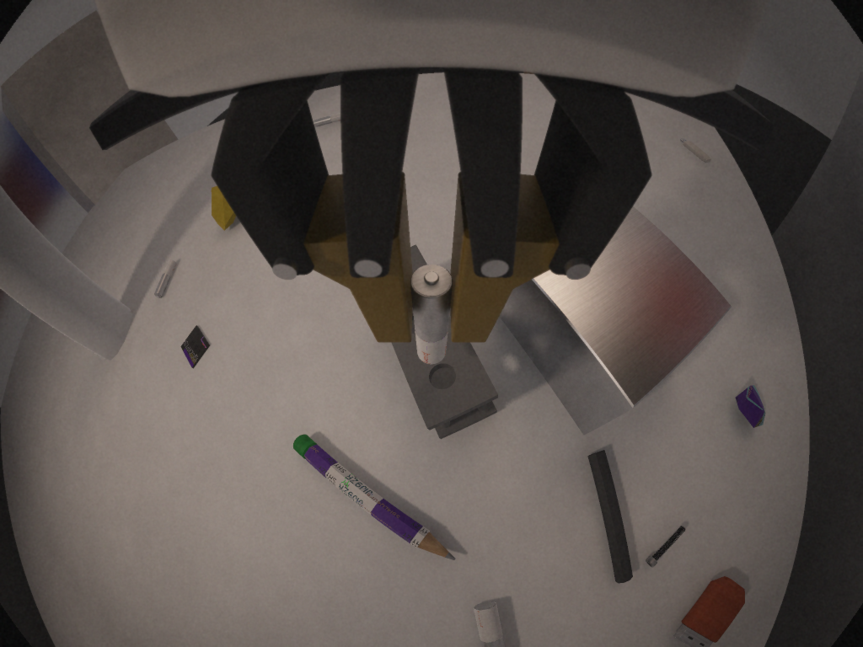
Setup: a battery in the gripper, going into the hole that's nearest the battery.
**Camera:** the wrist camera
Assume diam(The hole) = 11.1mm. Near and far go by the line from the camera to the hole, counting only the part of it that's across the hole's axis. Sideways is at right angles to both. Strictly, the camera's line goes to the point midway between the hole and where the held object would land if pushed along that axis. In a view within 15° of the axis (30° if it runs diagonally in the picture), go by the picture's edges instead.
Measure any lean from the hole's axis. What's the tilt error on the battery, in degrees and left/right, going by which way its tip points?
10° left
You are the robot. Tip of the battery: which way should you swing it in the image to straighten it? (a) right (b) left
a
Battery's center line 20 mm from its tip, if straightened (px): (420, 326)
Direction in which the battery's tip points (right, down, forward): [0.00, 0.48, 0.88]
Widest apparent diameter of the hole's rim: 27 px
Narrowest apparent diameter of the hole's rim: 25 px
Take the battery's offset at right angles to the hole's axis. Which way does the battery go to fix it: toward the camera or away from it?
Toward the camera, 5.0 mm.
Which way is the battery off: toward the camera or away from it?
Away from the camera, 5.0 mm.
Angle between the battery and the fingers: 0°
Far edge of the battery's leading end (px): (426, 339)
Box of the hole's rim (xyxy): [428, 363, 456, 389]
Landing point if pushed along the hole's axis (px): (438, 365)
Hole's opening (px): (442, 376)
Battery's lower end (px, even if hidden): (431, 351)
